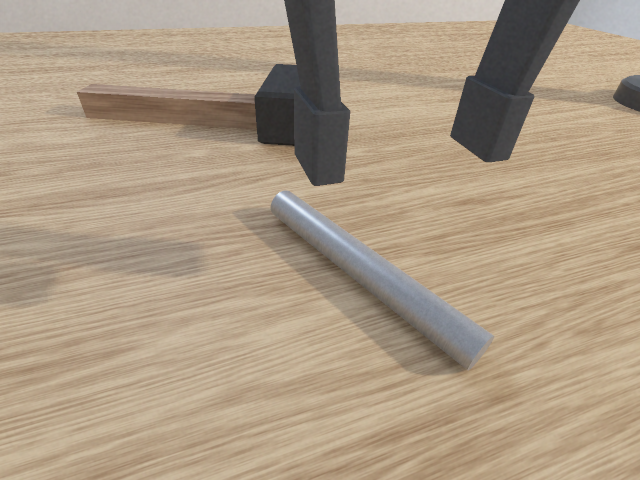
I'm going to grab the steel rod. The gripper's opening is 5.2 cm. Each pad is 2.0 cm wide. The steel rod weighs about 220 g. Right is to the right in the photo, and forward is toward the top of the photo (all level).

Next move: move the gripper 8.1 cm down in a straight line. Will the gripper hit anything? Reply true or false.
true
